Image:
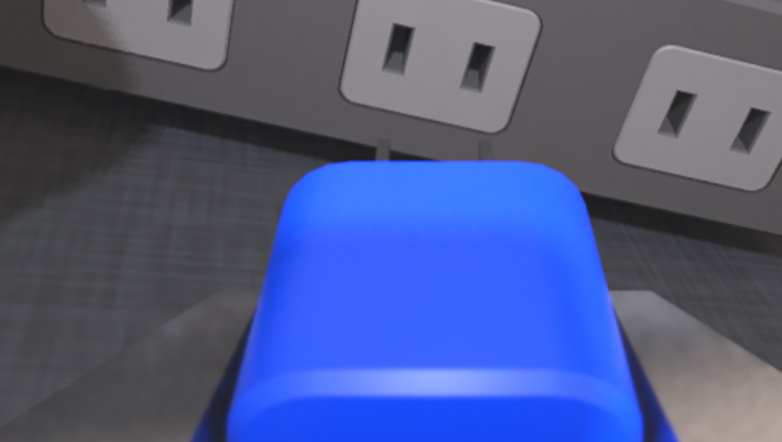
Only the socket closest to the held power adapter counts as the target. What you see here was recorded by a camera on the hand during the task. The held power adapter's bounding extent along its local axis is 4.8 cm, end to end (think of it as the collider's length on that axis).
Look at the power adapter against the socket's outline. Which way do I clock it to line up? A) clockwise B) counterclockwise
A

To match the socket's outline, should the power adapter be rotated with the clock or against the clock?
with

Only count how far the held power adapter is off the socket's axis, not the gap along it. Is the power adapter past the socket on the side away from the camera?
Yes

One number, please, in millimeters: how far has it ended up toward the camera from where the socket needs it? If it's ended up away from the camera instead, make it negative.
-0.9 mm
